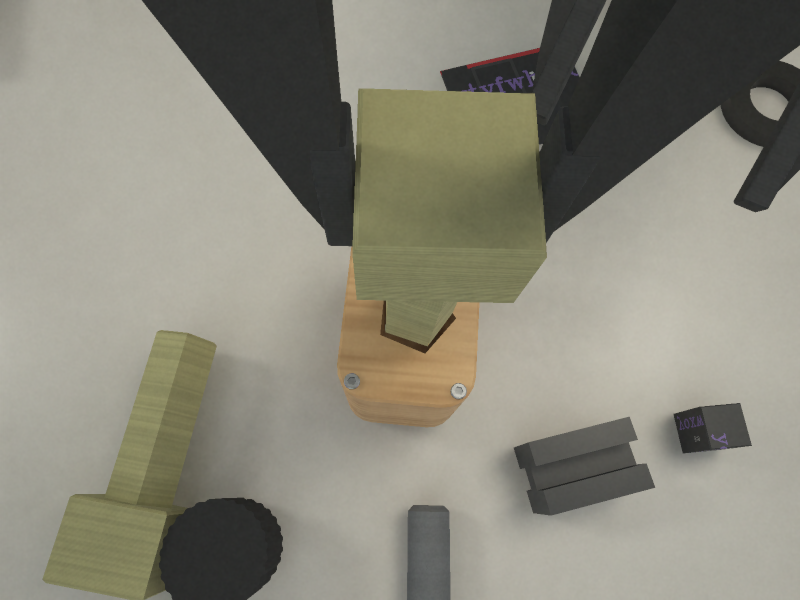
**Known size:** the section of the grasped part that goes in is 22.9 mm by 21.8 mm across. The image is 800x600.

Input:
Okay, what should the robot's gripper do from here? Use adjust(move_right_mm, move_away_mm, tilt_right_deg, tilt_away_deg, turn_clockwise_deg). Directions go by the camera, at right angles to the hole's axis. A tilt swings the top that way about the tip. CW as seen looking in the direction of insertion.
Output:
adjust(0.0, -0.2, -1, 0, 4)
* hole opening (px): [415, 314]
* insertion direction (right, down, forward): [-0.02, 0.31, 0.95]
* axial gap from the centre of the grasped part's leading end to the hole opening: 1.4 mm
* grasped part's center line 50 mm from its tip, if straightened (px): [426, 253]
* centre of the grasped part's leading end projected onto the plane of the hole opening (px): [415, 314]
